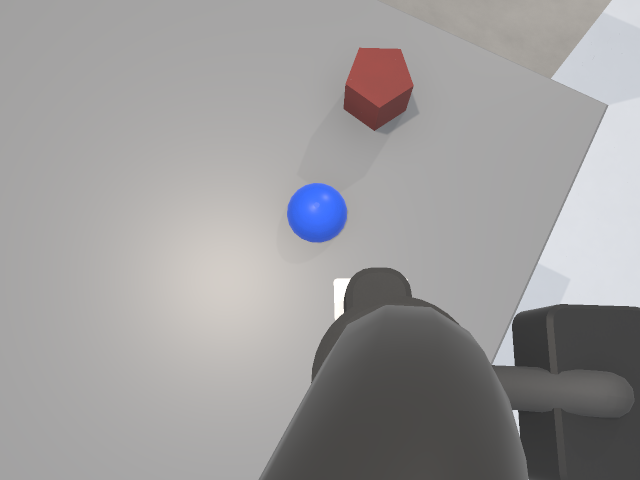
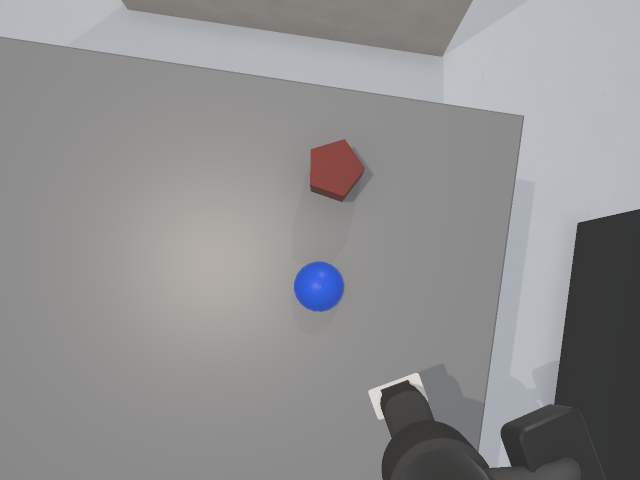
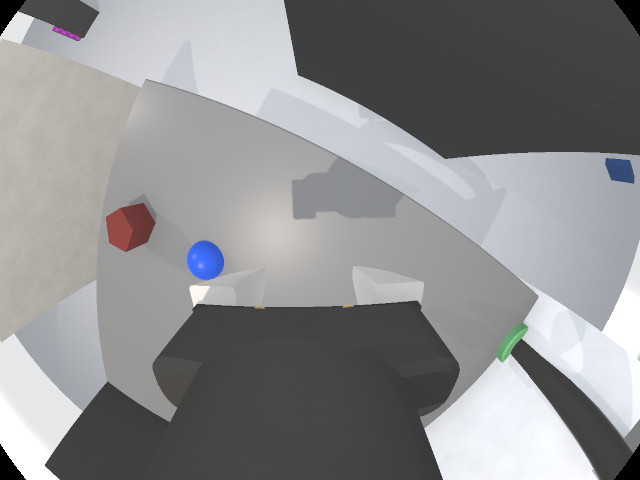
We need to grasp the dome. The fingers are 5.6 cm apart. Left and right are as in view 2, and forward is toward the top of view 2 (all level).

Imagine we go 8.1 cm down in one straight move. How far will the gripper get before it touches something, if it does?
All the way
